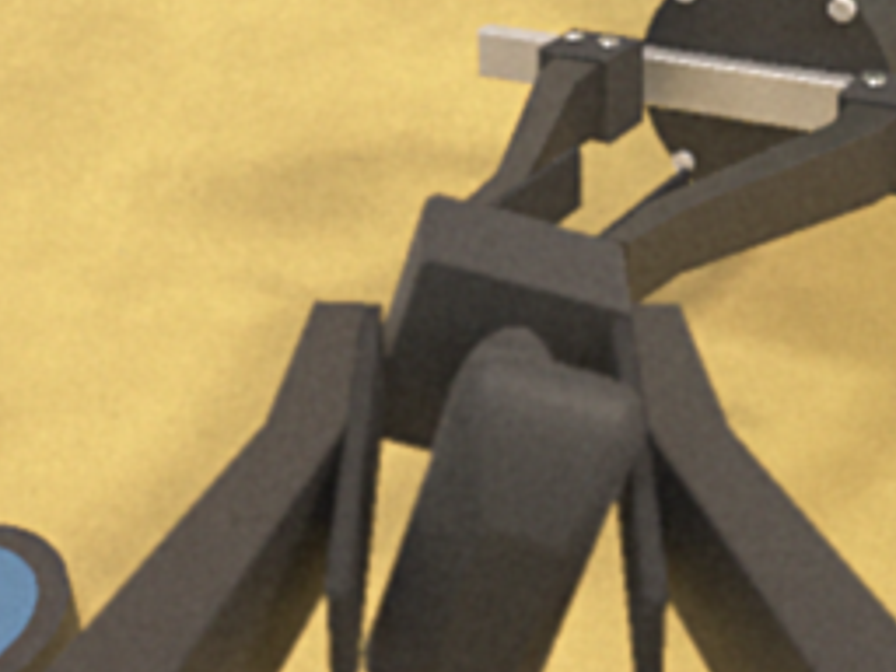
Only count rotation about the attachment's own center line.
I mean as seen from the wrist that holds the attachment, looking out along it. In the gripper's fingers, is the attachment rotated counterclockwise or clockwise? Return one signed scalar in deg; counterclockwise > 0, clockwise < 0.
-17
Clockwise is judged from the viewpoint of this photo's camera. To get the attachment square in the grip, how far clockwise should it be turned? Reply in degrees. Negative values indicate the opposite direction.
-17
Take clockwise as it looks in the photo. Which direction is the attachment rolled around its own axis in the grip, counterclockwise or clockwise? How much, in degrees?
17 degrees clockwise
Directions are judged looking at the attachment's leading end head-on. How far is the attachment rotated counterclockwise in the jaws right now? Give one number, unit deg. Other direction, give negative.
+17
